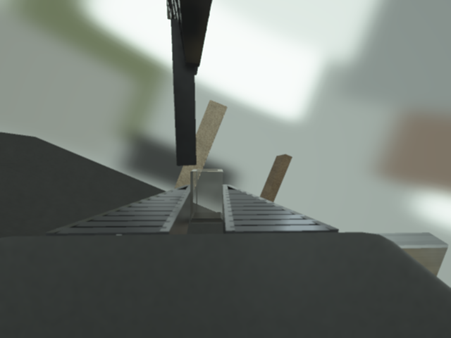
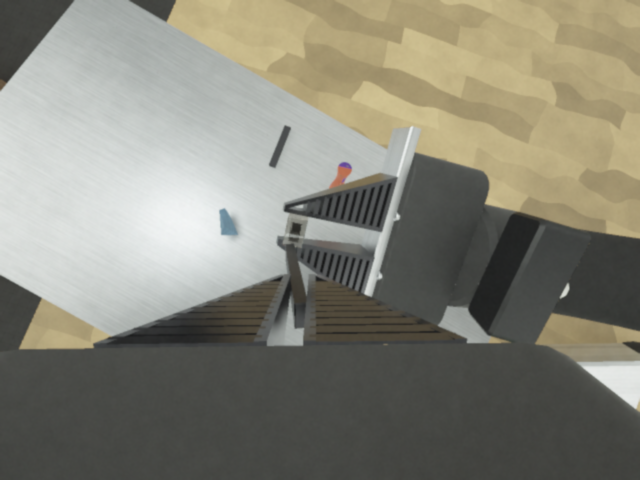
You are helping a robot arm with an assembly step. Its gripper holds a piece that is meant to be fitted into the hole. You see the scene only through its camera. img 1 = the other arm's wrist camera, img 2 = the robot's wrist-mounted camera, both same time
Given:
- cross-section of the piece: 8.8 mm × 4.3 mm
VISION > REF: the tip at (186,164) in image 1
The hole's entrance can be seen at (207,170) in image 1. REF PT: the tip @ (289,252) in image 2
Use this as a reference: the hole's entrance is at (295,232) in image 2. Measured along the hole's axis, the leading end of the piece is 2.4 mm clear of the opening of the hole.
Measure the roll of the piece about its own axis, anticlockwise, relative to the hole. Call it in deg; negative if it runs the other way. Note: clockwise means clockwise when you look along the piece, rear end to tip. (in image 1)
+12
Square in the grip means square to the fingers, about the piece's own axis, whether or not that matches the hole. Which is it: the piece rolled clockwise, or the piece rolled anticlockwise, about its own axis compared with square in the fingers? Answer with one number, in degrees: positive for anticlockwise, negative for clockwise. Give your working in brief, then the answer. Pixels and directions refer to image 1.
Across its tip, its midline runs from (177,165) to (195,164)
Square in the fingers, that would run from (177,165) to (195,164)
So it's rolled about 0°
Answer: 0
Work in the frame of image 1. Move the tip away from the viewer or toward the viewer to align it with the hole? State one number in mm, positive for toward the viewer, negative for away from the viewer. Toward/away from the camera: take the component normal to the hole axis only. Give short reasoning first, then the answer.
Image 1: tip at (186,164), hole at (207,170)
Image 2: tip at (289,252), hole at (295,232)
Let g be the gap along the axis, d the offset away from image 1's camera, and s the offset to the right in image 1
s ≈ -9.5 mm
In image 1 it looks 2.5 mm out along the axis: 0.99 g + 0.1 d + 0.01 s = 2.5
In image 2 it looks -0.1 mm across the axis (right is positive): -0.99 d - 0.15 s = -0.1
Solving: g = 2.5 mm, d = 1.5 mm
Answer: +1.5
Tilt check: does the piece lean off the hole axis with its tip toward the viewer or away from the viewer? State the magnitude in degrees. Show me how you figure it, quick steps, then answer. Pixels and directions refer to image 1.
If it were straight, the piece would be seen about 85° from end-on
It's seen about 77° from end-on
Its rear end leans 85 - 77 = 8° toward the viewer, so its tip points away from the viewer
Answer: Away, 8°
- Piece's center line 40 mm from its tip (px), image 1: (183,71)
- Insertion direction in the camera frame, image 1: [-0.01, 1.00, 0.09]
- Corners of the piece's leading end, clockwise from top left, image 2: (286,244), (293,244), (293,259), (286,259)
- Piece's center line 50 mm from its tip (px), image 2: (298,302)
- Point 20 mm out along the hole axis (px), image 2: (292,244)
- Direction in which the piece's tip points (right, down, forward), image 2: [-0.18, -0.29, 0.94]
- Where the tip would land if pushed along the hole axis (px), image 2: (290,250)
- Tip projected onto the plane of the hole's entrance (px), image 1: (186,170)
